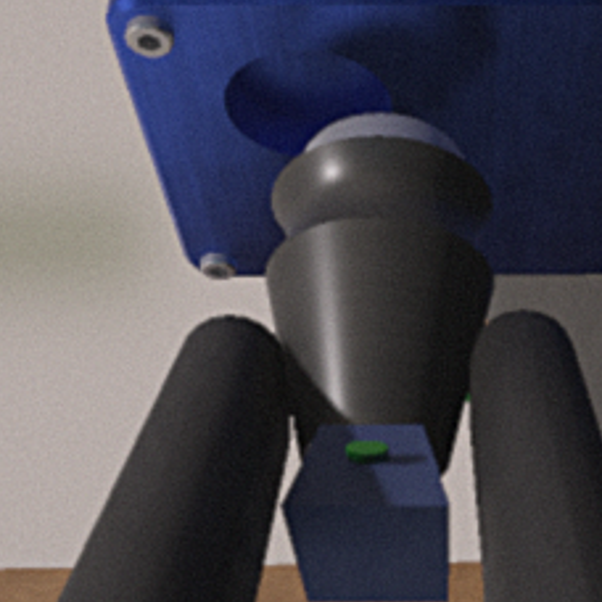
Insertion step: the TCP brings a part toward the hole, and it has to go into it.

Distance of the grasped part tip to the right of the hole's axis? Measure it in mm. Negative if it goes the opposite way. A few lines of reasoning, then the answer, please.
Tip at (384, 166), hole at (308, 107)
Gap along the axis ≈ 8.4 mm
Pushed straight in, it lands at (385, 115)
Its miss has a component of 77.0 px to the right
Scale that way ≈ 7.6 px/mm
Offset = 77.0 / 7.6 = 10.1 mm
=> +10.1

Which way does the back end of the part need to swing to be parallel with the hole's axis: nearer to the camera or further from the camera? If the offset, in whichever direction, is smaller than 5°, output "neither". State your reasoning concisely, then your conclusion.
If it were straight, the part would be seen about 53° from end-on
It's seen about 51° from end-on
Its back end leans 53 - 51 = 2° nearer to the camera, so its tip points further from the camera
=> neither
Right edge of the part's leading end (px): (462, 171)
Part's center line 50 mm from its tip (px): (373, 525)
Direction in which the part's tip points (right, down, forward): [-0.01, -0.87, 0.49]
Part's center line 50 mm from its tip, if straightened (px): (379, 531)
